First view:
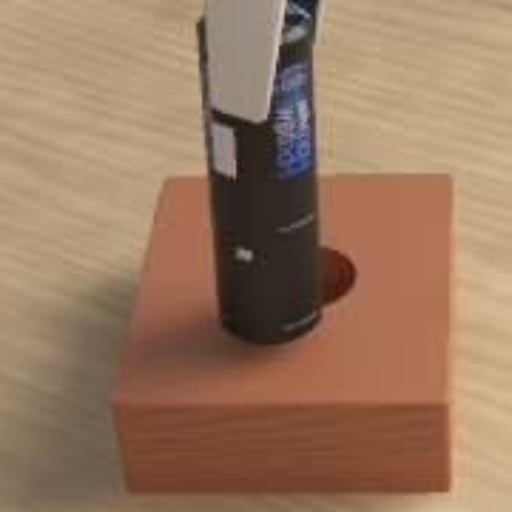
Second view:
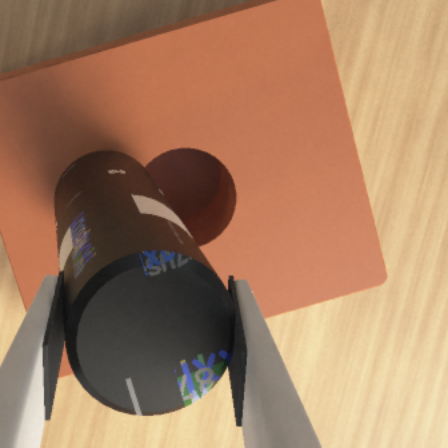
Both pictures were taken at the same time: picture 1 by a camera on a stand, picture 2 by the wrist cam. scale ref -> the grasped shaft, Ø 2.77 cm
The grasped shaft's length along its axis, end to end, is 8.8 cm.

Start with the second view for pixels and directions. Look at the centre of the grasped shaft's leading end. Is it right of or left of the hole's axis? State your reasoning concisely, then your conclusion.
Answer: Tip at (104,199), hole at (184,199)
Gap along the axis ≈ 2.6 mm
Pushed straight in, it lands at (104,196)
Its miss has a component of 80.0 px left
Scale that way ≈ 3.61 px/mm
Offset = 80.0 / 3.61 = 22.2 mm
Final answer: left

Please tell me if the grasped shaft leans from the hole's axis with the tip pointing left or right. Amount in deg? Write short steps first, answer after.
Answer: Tip at (104,199)
50 mm back along its center line: (126,259)
If it were straight, that would be at (104,260)
The difference has a component of 21.8 px right
At about 4.86 px/mm, that's 21.8 / 4.86 = 4.5 mm
Its rear end leans asin(4.5 / 50) = 5° that way, so its tip points left
Final answer: left, 5°

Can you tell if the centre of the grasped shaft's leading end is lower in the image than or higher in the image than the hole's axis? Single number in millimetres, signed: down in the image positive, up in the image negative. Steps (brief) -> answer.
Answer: Tip at (104,199), hole at (184,199)
Gap along the axis ≈ 2.6 mm
Pushed straight in, it lands at (104,196)
Its miss has a component of 3.1 px up in the image
Scale that way ≈ 3.53 px/mm
Offset = 3.1 / 3.53 = 0.9 mm
Final answer: -0.9
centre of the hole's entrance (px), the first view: (304,276)
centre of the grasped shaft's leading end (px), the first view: (271,318)
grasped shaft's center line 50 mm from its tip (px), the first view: (261,153)
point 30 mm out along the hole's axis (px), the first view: (296,187)
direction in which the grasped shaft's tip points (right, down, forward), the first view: [0.00, 0.85, 0.52]
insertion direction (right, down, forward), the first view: [0.03, 0.80, 0.60]
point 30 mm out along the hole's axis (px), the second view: (198,231)
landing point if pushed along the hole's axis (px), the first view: (272,325)

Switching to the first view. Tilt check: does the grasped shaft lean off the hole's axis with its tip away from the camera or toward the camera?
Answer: toward

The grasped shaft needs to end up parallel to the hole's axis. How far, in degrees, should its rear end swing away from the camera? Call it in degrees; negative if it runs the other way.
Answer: -5

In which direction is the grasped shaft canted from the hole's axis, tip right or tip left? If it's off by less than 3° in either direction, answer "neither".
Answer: neither
